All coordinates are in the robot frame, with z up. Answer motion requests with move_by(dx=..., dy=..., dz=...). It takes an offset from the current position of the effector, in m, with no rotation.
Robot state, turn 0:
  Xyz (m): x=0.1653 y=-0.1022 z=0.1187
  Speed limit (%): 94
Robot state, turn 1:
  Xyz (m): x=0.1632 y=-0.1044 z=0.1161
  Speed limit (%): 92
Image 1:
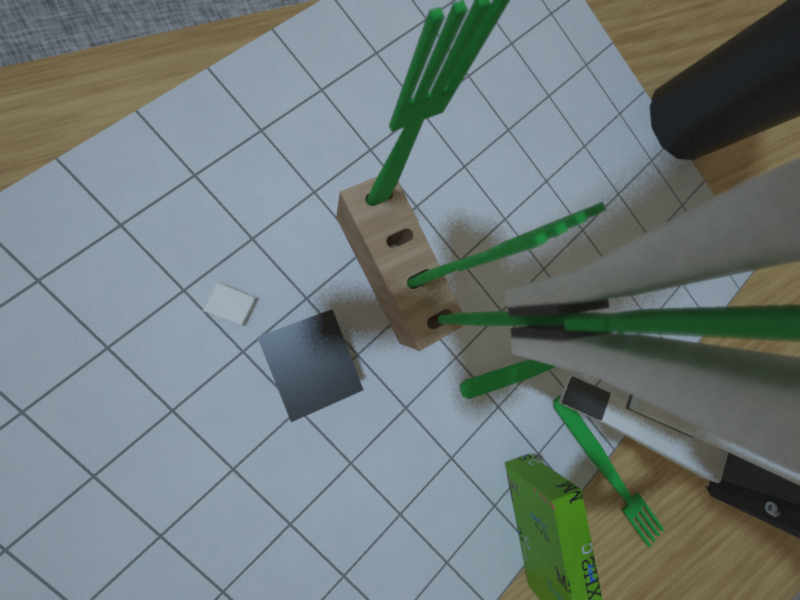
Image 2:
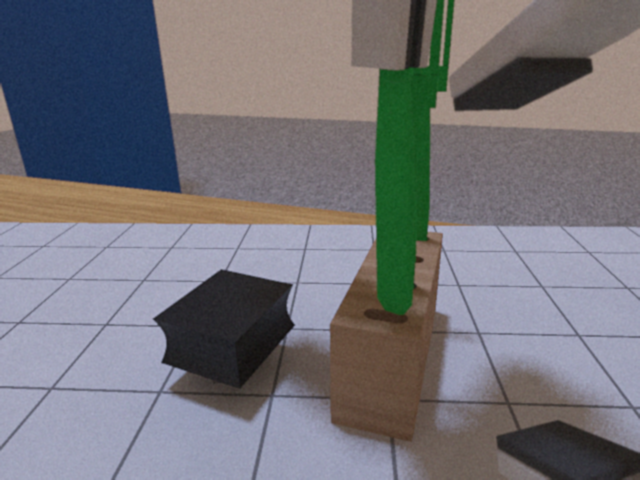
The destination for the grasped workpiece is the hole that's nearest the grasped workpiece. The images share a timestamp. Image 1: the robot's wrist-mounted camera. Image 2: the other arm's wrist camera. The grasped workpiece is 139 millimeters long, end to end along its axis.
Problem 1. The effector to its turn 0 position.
move_by(dx=0.0021, dy=0.0022, dz=0.0026)

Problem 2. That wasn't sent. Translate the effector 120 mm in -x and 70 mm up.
move_by(dx=-0.1200, dy=0.0000, dz=0.0700)

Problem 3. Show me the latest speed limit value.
92%
